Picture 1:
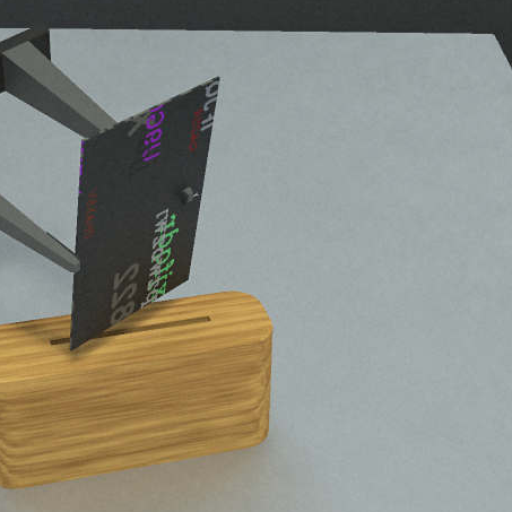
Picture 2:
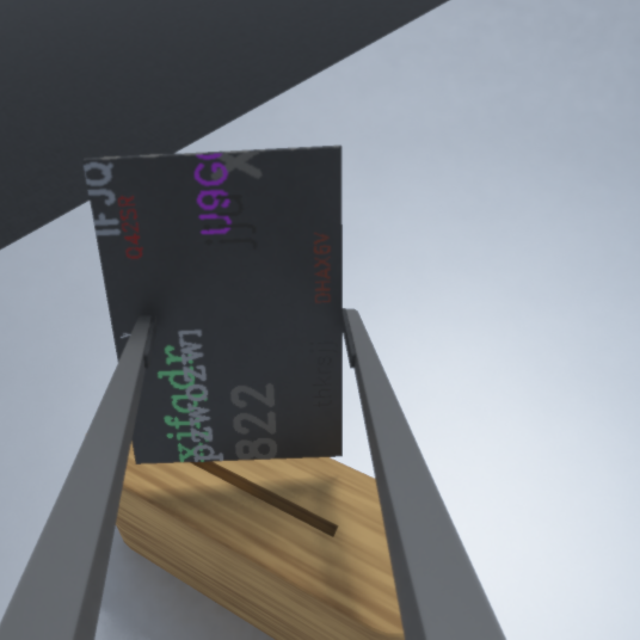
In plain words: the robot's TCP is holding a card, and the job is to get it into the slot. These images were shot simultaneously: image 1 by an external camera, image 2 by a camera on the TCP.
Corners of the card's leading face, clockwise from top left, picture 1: (72, 348), (183, 280), (185, 281), (74, 349)
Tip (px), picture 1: (131, 313)
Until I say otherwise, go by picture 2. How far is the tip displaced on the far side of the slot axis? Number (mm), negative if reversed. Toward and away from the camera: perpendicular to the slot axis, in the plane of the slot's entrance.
1.2
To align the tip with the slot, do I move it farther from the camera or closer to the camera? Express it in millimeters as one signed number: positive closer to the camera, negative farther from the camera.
1.2
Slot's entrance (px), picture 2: (239, 481)
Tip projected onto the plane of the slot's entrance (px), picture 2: (242, 476)
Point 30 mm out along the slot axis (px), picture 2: (224, 415)
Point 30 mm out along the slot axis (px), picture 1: (128, 256)
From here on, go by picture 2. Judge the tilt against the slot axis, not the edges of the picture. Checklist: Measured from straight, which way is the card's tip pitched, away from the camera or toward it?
The tip is pitched 12° toward the camera.
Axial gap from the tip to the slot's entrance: 8.2 mm
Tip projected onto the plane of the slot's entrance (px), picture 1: (132, 333)
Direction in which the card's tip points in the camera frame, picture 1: [-0.11, 0.74, 0.66]
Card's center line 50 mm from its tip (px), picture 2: (224, 298)
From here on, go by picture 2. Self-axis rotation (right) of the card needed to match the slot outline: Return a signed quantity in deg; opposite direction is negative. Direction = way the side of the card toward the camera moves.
-31
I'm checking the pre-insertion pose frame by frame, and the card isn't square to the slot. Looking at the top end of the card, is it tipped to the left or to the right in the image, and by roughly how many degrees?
To the right, about 5°
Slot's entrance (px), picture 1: (131, 330)
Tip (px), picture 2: (238, 459)
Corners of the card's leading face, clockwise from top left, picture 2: (141, 462), (337, 454), (337, 457), (141, 464)
